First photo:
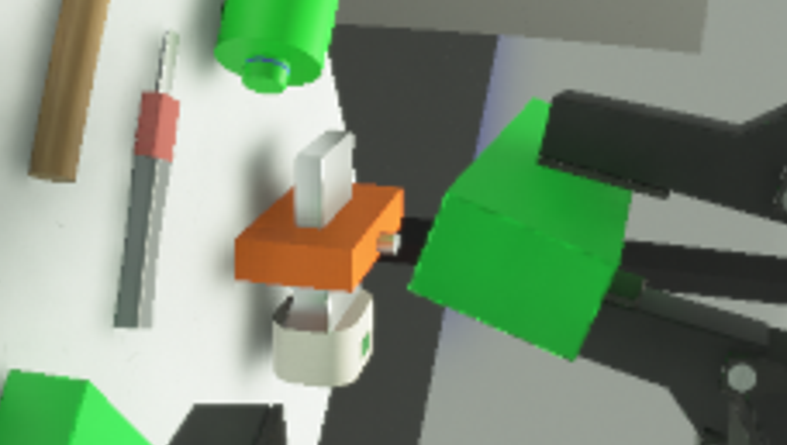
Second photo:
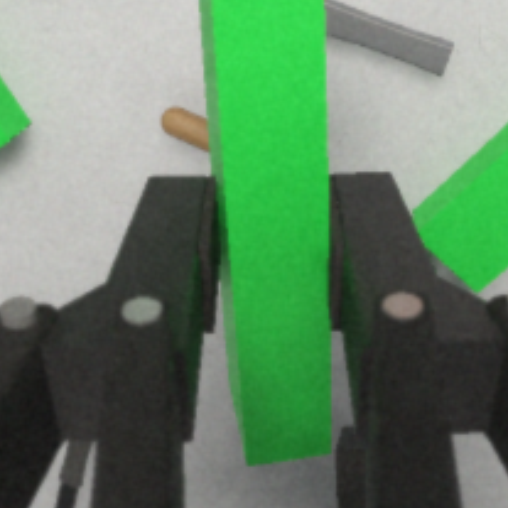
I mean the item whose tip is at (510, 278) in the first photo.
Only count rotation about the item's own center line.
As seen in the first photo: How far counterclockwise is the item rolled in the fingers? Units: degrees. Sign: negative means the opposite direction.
-9

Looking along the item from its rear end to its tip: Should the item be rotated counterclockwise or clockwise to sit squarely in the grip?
clockwise

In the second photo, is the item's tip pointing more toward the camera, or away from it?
away
